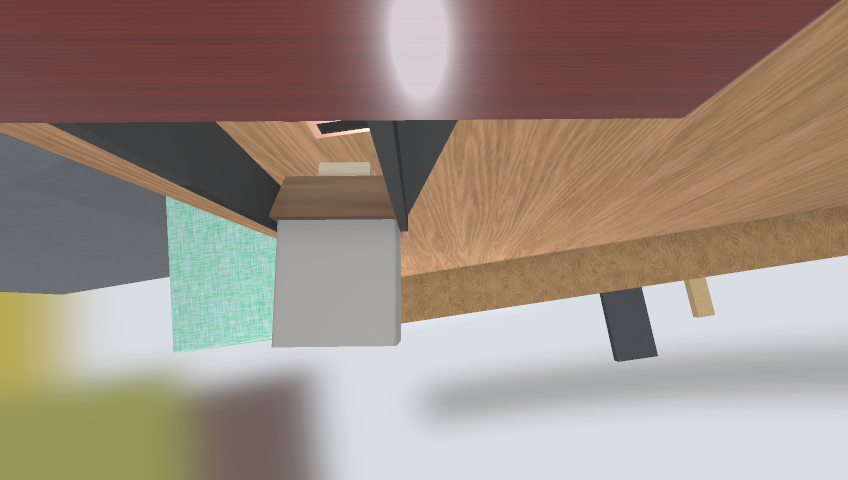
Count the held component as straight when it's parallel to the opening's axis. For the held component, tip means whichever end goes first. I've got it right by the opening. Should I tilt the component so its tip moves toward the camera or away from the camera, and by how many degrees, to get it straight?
Tip away from the camera, 1.6°
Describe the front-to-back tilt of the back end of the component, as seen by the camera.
Leaning away from the camera
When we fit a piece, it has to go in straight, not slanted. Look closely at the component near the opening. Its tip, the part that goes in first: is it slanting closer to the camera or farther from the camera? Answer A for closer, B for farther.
A
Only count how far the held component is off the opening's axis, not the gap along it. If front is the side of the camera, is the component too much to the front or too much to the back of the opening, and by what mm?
Too much to the front, 1.9 mm.
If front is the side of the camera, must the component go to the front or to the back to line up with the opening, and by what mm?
To the back, 1.9 mm.
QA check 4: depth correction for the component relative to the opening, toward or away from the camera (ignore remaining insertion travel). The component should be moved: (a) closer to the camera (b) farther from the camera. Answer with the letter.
b
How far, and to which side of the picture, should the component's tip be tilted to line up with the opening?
7.9° to the left
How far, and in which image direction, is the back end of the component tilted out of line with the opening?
7.9° to the left
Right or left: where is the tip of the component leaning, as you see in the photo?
right
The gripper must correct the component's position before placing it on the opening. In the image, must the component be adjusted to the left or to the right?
To the right
